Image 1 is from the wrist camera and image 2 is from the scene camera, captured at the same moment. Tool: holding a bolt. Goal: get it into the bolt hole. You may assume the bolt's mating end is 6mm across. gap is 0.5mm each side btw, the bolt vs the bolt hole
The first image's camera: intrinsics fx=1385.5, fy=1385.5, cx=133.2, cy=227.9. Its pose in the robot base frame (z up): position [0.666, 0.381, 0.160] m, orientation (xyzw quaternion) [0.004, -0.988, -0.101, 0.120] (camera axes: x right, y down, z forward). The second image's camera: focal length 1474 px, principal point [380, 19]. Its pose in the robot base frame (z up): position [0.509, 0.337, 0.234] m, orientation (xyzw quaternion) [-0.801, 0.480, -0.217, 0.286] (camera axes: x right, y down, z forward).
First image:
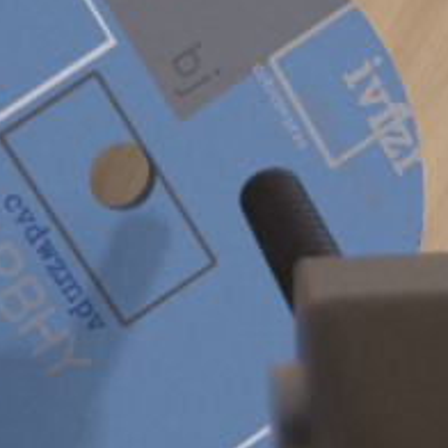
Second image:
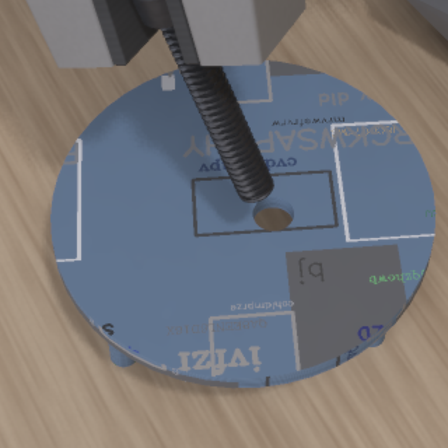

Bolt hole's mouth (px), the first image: [122, 177]
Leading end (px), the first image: [269, 193]
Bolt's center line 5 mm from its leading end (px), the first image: [286, 224]
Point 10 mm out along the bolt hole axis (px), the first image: [147, 194]
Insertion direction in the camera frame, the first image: [-0.24, -0.20, 0.95]
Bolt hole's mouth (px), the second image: [273, 213]
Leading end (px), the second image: [256, 190]
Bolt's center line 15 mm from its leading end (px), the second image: [224, 120]
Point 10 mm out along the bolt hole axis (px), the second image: [274, 179]
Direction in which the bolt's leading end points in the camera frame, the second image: [0.27, 0.76, 0.59]
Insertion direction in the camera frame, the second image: [-0.07, 0.67, 0.74]
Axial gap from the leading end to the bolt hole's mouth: 18.9 mm
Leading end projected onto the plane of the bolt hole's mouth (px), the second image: [255, 256]
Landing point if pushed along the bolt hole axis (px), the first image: [208, 160]
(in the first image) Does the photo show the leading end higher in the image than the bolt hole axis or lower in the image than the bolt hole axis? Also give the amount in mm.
Higher, 1.4 mm
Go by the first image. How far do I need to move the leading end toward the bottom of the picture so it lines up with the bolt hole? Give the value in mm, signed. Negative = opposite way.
1.4
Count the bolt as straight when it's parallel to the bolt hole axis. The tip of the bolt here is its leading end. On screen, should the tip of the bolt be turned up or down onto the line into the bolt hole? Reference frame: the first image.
down
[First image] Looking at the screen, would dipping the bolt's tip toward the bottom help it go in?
Yes
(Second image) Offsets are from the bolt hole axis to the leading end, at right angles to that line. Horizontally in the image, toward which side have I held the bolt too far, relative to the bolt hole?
The left.
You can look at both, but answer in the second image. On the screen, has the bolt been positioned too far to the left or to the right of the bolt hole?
It has been positioned too far to the left.
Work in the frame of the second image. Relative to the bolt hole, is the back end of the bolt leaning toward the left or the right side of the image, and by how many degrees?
Toward the left side, 19 degrees
